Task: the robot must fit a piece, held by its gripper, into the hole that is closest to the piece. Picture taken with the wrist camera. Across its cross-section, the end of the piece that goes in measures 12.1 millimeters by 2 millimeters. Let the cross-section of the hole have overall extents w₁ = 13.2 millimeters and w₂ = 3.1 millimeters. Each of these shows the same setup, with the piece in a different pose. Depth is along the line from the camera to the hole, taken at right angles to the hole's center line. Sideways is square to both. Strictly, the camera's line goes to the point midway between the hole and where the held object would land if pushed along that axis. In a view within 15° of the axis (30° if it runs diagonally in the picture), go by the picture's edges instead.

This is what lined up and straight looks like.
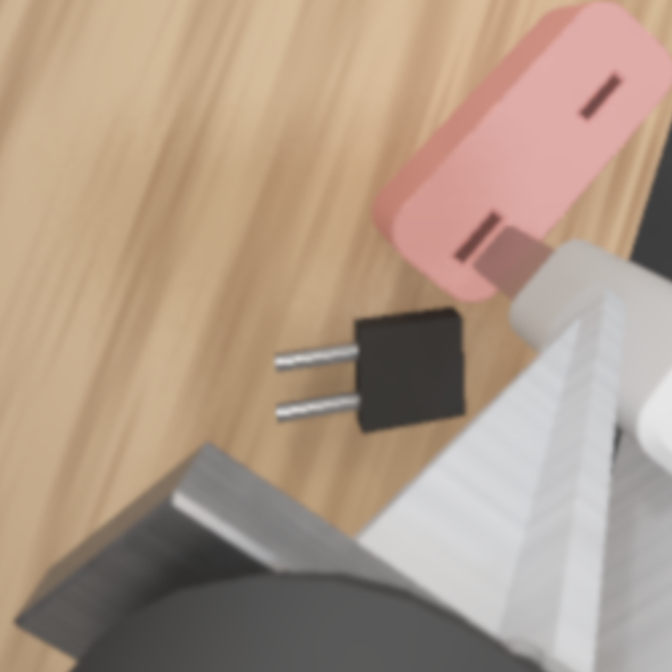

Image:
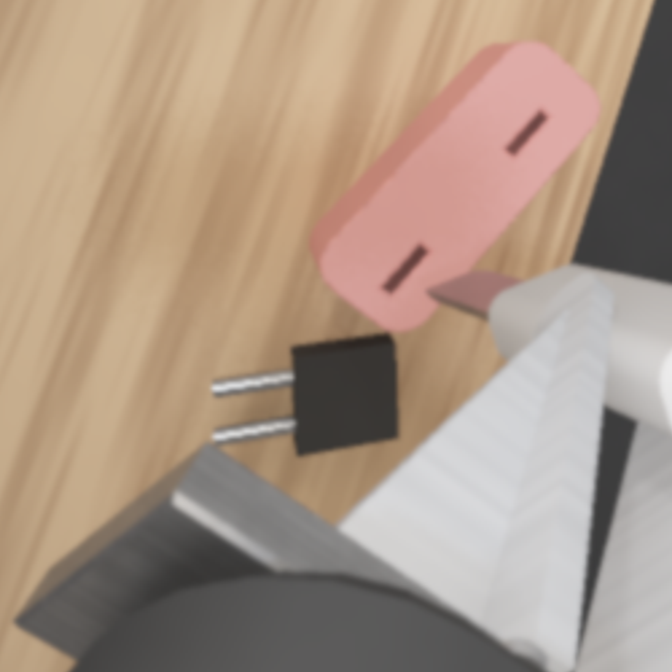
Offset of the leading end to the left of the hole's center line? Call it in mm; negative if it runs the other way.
-4

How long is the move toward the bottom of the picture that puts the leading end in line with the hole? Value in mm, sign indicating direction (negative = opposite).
3

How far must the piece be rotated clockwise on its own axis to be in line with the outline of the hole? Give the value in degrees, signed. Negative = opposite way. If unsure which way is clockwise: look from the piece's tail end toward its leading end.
-32

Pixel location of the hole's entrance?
(406, 270)

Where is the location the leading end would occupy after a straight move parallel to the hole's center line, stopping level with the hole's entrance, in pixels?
(424, 257)

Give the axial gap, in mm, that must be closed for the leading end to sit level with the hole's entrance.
Hard to tell from nearly end-on: about 15 to 45 mm. A side view would help.

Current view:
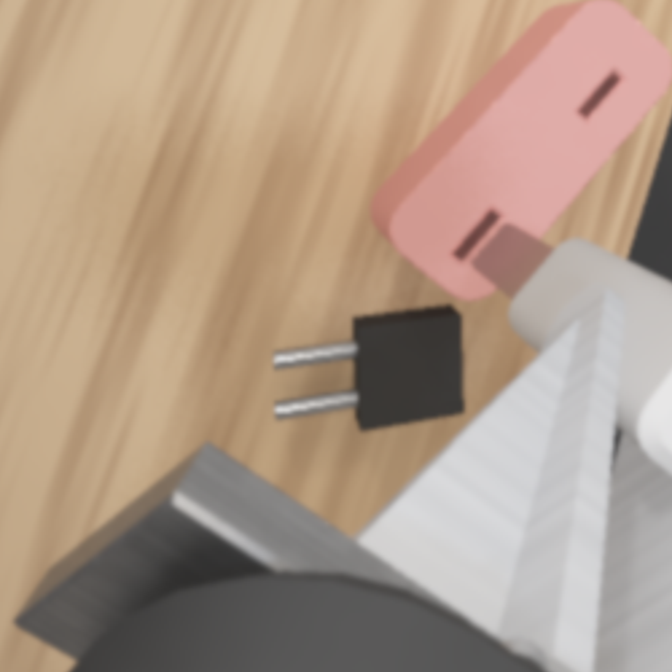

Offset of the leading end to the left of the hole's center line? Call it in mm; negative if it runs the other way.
0

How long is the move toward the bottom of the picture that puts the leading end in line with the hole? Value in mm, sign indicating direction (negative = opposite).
0

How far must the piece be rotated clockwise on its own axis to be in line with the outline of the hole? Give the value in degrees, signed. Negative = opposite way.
0

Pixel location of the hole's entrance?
(477, 235)

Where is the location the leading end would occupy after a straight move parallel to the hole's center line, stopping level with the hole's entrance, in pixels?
(477, 235)

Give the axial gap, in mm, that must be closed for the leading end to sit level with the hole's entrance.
Hard to tell from nearly end-on: about 0 to 23 mm. A side view would help.

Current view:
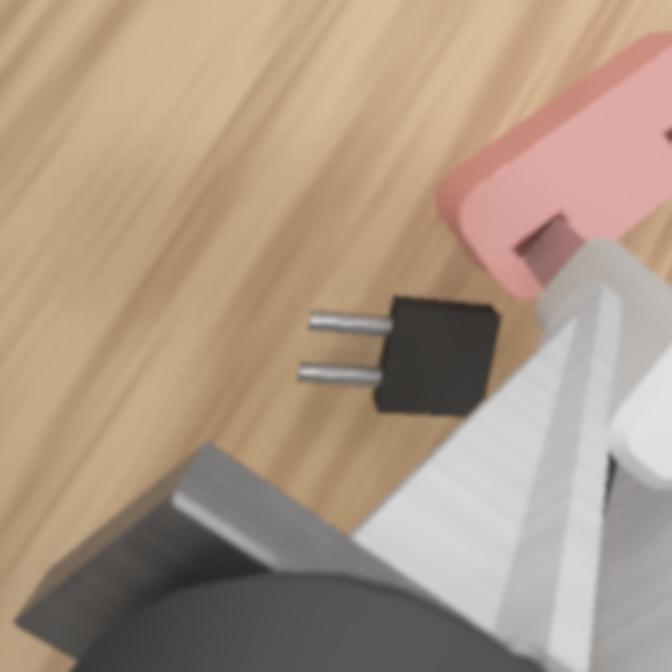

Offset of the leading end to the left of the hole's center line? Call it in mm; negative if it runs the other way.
0

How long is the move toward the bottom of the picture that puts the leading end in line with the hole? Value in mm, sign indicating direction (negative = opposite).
0

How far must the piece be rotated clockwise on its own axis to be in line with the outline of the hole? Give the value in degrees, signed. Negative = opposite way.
13

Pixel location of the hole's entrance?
(541, 235)

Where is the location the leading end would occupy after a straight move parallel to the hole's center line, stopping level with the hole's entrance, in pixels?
(540, 236)

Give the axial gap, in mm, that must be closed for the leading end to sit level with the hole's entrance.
2 mm

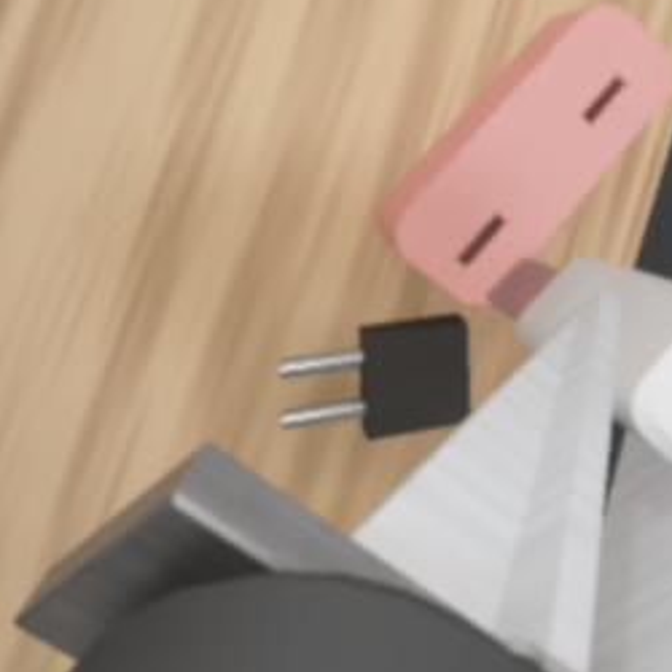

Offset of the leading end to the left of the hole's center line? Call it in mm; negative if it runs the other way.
-3

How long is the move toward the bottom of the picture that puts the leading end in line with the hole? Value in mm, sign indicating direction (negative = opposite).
-7

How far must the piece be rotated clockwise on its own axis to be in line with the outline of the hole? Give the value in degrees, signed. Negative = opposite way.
-4

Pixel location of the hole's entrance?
(482, 241)

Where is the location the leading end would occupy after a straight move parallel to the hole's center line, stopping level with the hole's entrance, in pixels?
(493, 270)

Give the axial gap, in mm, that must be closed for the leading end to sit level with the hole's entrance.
Hard to tell from nearly end-on: about 0 to 23 mm. A side view would help.

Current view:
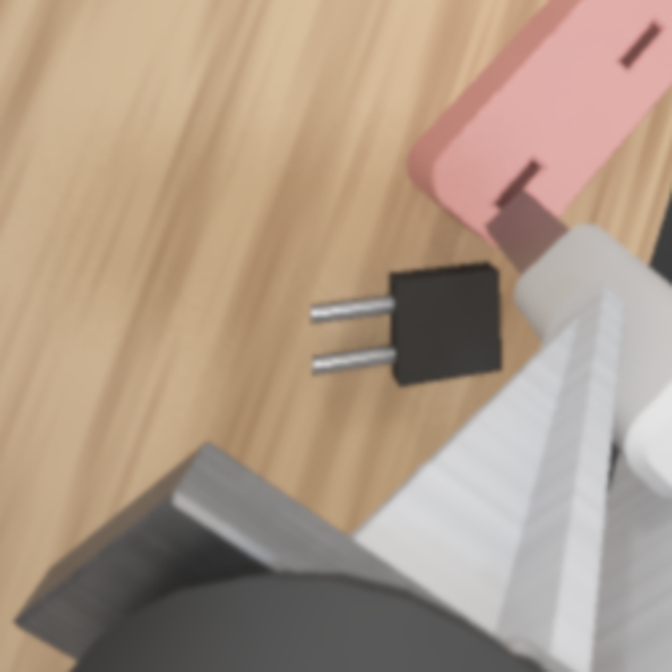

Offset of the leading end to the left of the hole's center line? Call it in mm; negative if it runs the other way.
4

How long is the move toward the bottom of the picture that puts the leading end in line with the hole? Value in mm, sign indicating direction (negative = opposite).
-4

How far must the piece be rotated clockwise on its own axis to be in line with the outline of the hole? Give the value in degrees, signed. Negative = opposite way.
-5

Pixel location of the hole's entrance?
(518, 186)

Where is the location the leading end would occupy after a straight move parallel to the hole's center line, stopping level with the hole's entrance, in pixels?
(501, 206)

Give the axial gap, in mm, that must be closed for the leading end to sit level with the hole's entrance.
Hard to tell from nearly end-on: about 0 to 15 mm. A side view would help.

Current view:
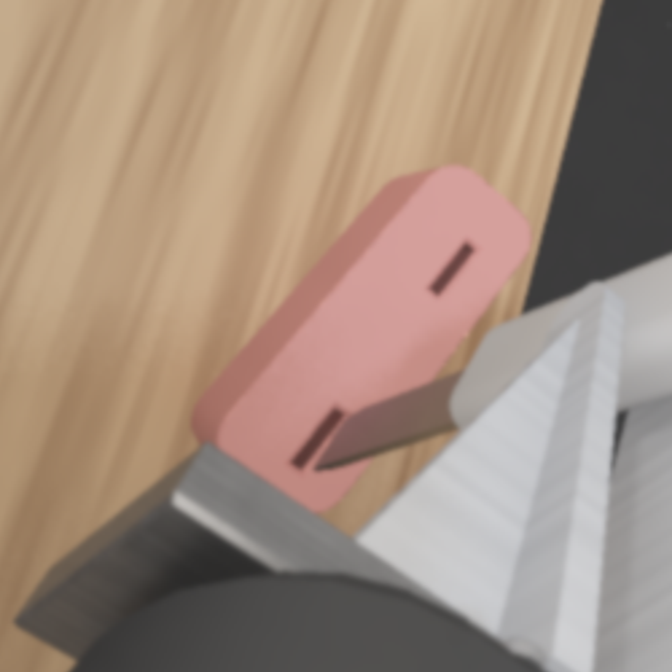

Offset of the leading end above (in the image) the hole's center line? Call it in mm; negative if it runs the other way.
0

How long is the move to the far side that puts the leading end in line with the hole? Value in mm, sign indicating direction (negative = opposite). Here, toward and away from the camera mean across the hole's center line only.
2

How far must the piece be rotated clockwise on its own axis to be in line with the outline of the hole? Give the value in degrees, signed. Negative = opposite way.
0

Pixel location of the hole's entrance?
(319, 439)

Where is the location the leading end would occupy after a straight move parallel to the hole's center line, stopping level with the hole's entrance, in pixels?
(310, 433)

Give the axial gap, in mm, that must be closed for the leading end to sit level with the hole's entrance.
17 mm

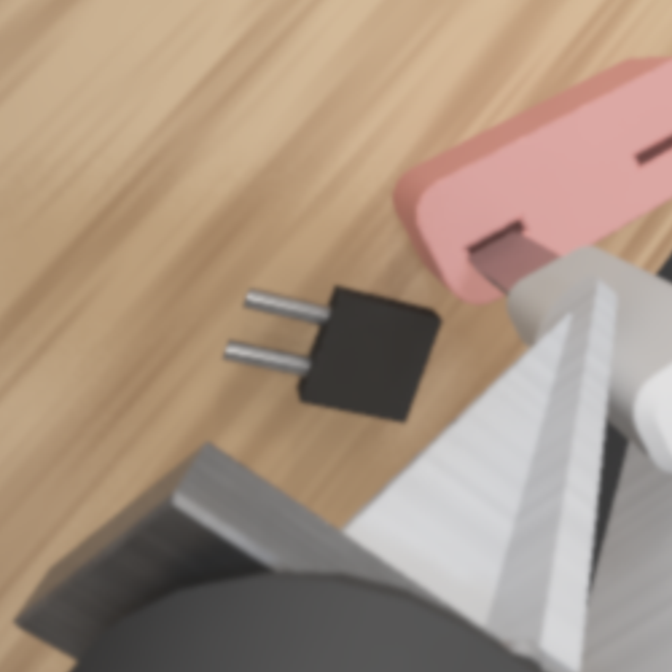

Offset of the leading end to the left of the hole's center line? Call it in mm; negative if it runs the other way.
2

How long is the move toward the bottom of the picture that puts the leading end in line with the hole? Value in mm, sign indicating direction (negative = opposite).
-1

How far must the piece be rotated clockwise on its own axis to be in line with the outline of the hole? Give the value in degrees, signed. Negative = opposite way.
-1

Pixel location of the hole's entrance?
(497, 240)

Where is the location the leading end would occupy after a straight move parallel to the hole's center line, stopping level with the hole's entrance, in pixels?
(488, 245)

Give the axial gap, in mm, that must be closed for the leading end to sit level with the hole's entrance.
2 mm
